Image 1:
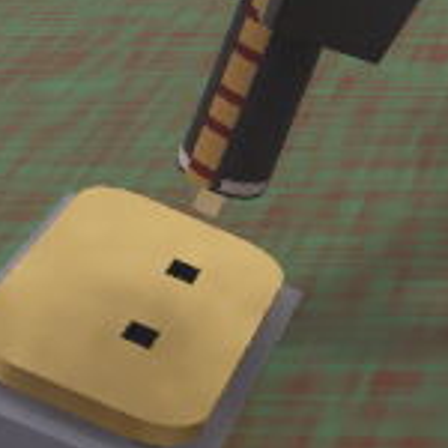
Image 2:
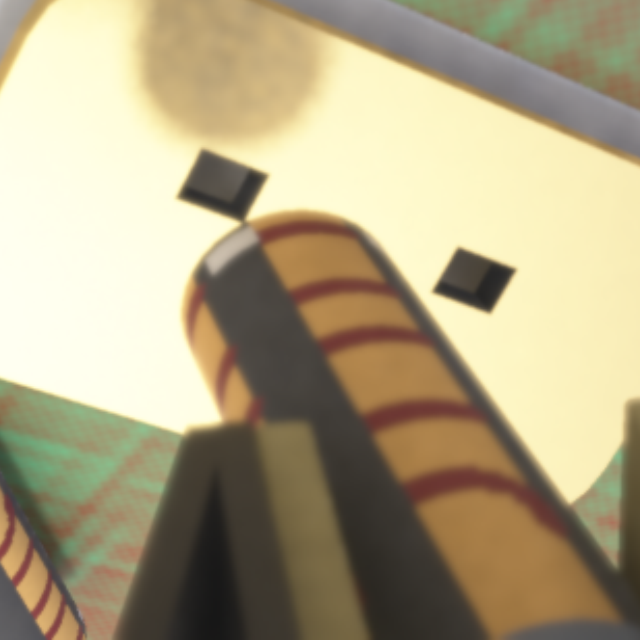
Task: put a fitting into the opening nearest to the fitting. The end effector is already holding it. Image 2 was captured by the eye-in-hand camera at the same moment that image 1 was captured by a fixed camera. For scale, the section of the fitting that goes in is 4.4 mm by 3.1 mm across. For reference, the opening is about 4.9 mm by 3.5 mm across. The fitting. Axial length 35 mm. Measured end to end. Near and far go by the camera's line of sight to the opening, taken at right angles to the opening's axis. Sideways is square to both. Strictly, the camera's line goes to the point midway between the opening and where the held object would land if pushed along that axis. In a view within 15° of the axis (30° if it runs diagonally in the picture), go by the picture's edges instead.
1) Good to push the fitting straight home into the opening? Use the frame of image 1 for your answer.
Yes. It's lined up and straight, so push it straight in.
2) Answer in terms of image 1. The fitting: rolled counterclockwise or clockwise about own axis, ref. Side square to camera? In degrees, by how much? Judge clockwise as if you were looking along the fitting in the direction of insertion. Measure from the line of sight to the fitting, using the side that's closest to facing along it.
Hard to tell from this view: probably between 38 degrees clockwise and 1 degree counterclockwise. I'd look again from closer, or from another side.
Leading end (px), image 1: (208, 206)
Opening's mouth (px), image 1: (183, 271)
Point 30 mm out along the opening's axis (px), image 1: (268, 58)
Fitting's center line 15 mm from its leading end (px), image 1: (251, 100)
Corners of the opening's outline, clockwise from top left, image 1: (175, 258), (201, 269), (191, 284), (164, 273)
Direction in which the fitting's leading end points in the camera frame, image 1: [-0.38, 0.87, 0.32]
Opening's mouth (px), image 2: (222, 186)
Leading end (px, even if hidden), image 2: (265, 262)
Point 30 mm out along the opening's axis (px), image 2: (402, 494)
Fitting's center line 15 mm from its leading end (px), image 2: (357, 419)
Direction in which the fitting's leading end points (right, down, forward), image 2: [-0.22, -0.34, 0.91]
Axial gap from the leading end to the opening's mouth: 9 mm
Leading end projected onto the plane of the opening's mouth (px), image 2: (222, 187)
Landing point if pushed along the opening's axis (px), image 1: (182, 271)
